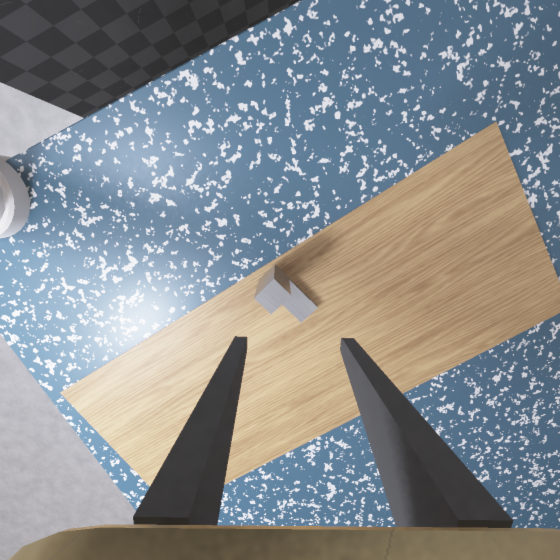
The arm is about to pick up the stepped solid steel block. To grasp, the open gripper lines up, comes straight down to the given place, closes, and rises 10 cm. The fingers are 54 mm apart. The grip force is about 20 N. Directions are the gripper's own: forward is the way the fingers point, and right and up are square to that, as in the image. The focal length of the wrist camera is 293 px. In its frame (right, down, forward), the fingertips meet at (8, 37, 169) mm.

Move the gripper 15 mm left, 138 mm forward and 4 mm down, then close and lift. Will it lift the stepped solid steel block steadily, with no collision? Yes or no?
Yes
